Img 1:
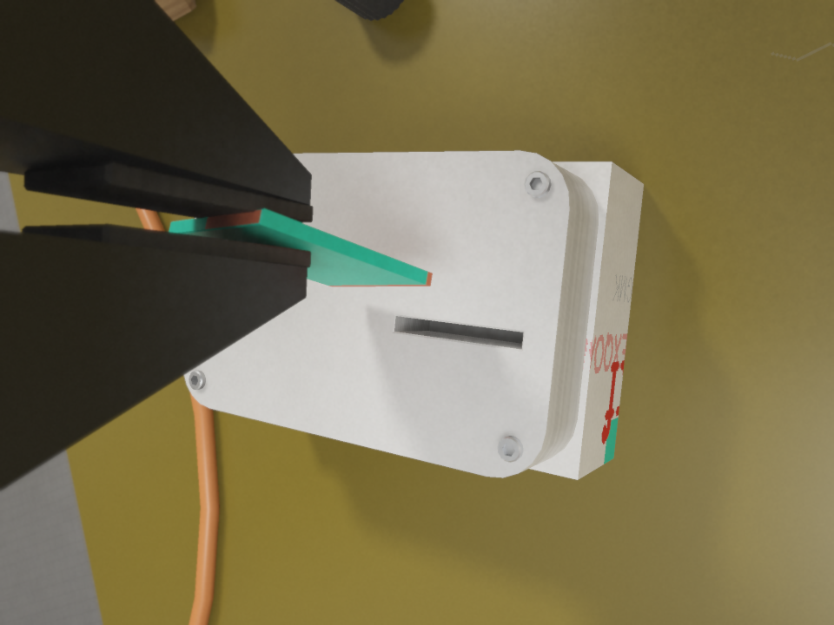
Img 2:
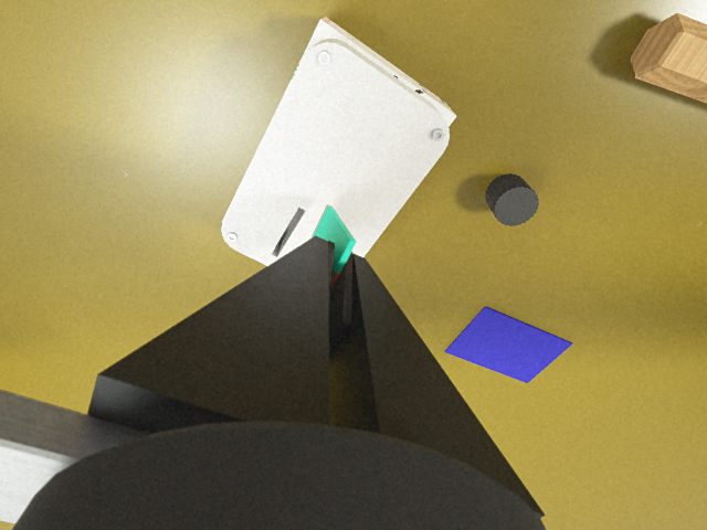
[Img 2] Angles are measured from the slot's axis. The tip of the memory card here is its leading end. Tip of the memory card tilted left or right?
Left
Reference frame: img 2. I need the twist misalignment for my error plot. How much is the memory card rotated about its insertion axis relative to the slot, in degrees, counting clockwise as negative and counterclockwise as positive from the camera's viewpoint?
3.3°
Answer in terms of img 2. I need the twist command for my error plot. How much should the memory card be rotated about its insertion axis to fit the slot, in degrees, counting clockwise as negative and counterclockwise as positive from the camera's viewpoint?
-3.3°
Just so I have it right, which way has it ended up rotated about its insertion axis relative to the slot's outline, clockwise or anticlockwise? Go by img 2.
Anticlockwise
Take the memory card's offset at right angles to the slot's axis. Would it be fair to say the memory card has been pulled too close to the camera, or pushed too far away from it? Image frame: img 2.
pulled
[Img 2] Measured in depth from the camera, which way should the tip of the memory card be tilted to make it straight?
Toward the camera
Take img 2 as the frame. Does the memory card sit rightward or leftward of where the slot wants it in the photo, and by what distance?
Rightward, 10 mm
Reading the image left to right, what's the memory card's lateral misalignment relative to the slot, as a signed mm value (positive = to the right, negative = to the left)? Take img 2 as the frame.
+10 mm
